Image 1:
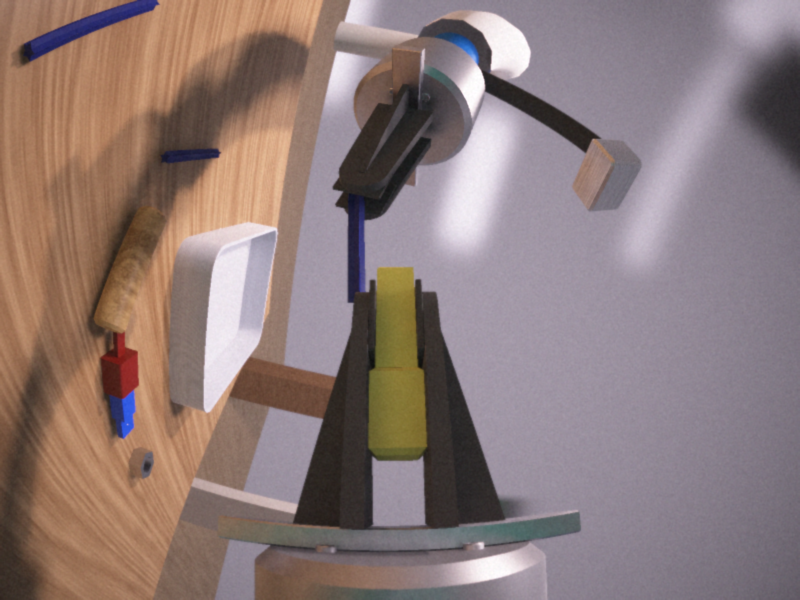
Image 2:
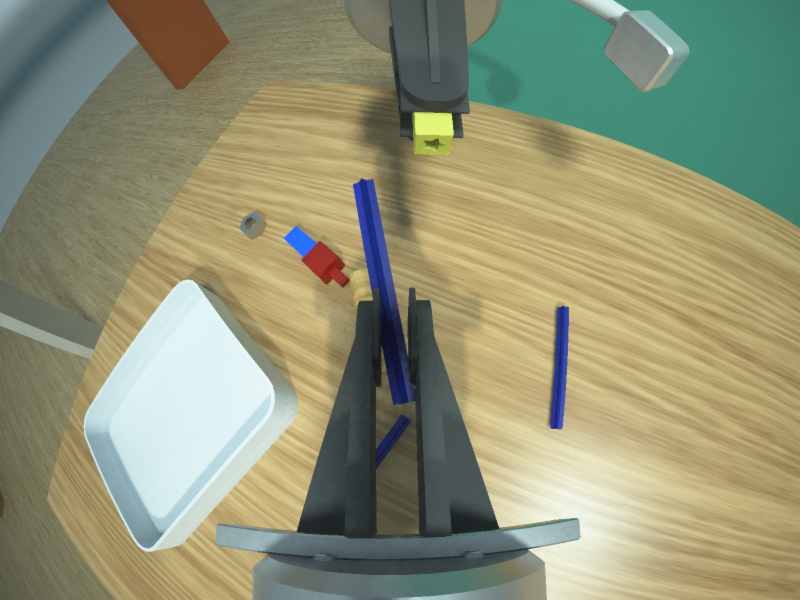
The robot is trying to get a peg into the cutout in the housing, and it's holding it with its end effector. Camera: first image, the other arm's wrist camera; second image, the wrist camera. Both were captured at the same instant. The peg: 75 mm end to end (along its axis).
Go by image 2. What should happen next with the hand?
Tilt the peg's rear end 10° to the left and 3° toward the viewer, pivoting on its tip. Roll it 28° clockwise, as seen from its rear end. Move the peg 23 mm to the right and 15 mm toward the viewer. Then push it straight in.
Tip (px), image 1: [356, 300]
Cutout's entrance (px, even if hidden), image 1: [395, 277]
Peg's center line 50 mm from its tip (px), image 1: [355, 196]
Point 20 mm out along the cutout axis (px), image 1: [395, 231]
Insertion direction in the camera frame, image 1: [0.02, 0.86, -0.51]
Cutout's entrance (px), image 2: [433, 145]
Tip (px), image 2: [363, 183]
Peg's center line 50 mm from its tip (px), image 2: [390, 323]
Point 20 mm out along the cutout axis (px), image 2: [436, 198]
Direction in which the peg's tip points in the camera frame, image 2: [-0.19, -0.97, 0.16]
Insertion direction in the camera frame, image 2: [-0.02, -0.98, 0.21]
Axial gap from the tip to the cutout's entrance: 5 mm
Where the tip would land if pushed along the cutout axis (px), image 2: [364, 170]
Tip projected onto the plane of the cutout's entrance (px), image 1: [355, 312]
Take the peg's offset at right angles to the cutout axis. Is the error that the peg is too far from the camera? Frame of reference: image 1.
Yes
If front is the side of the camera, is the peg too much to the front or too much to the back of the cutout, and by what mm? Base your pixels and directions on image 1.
Too much to the back, 24 mm.
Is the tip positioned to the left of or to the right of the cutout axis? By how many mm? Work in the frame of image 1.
Left, 14 mm
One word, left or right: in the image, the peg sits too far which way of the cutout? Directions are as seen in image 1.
left
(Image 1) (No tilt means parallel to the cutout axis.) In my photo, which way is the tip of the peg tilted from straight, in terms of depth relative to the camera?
Away from the camera
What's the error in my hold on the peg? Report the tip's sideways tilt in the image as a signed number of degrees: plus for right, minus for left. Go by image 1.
3°
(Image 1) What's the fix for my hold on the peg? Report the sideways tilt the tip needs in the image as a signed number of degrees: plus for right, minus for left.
-3°
